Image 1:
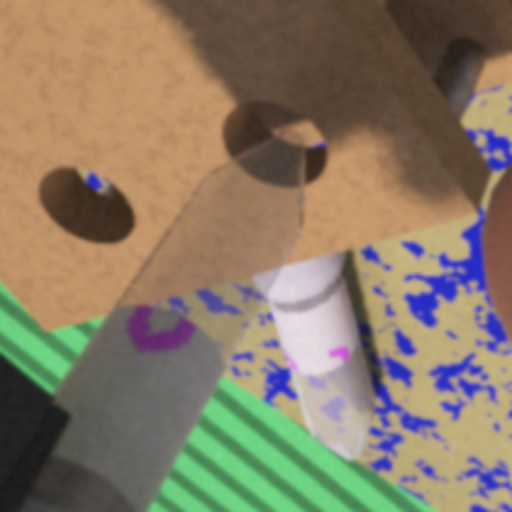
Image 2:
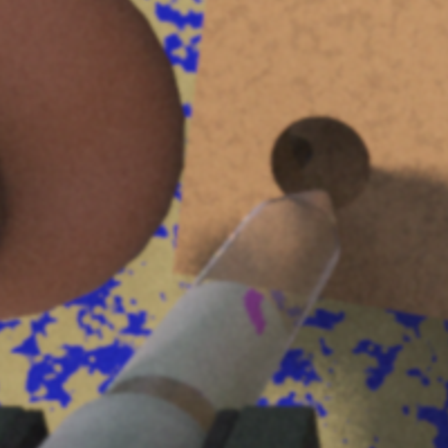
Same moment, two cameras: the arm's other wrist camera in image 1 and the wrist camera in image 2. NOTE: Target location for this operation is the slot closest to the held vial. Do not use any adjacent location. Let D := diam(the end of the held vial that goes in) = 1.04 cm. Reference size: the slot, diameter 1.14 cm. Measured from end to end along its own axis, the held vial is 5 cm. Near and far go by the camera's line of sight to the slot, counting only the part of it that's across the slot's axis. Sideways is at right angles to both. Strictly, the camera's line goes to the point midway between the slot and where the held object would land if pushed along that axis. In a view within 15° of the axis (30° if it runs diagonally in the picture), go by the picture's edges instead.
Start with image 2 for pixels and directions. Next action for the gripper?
Shift the held vial 2.2 mm left and 3.0 mm toward the camera. Then push it straight in.
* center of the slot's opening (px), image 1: (274, 145)
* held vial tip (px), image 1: (293, 139)
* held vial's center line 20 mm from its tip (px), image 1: (191, 302)
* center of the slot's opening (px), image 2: (320, 163)
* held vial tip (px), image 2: (318, 200)
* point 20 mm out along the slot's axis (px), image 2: (250, 259)
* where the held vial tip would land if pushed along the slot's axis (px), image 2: (322, 195)
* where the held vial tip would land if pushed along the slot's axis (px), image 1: (298, 131)
